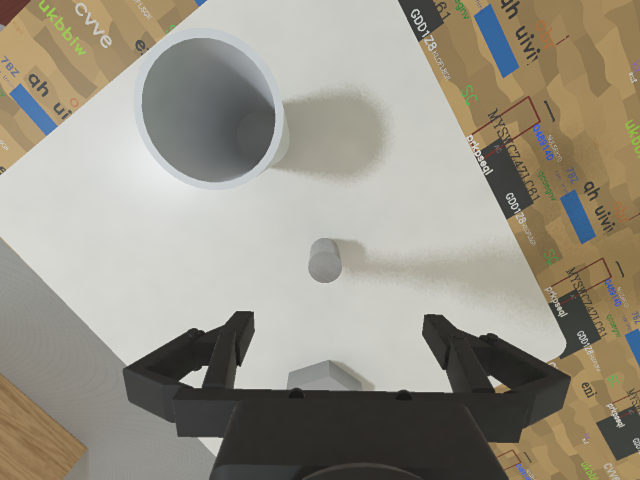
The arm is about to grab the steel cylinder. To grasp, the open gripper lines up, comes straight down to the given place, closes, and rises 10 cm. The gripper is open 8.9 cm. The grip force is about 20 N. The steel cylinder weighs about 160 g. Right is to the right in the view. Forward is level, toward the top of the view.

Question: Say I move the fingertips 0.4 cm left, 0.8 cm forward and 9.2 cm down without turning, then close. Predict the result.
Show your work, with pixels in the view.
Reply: Open fingertips: (274, 253) and (380, 255)
Their height above the table: 1.7 cm
Way in: clear.
The fingers overlap it by 2.3 cm from their tips.
Width at the pads: 2.5 cm
Once gripped, the pads press on it head-on.
Weight: about 160 g
Center of mass: (324, 258), 0.3 cm horizontally from the middle of where it's gripped
The pads can hold that.
Answer: It's held firmly, and lifts cleanly.
